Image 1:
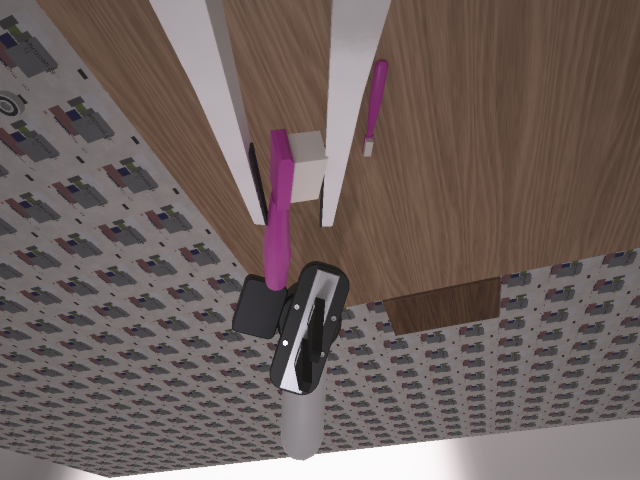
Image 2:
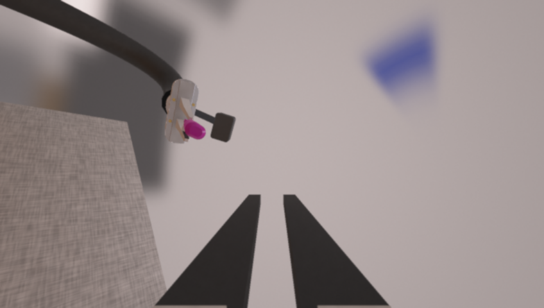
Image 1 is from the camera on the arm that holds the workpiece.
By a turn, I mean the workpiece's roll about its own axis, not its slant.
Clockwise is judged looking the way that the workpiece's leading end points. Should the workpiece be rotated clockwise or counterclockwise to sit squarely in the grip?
Clockwise

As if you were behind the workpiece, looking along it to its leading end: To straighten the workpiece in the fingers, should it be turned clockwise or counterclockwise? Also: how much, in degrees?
Clockwise, 15°

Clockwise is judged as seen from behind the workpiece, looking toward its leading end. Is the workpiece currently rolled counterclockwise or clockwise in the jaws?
Counterclockwise
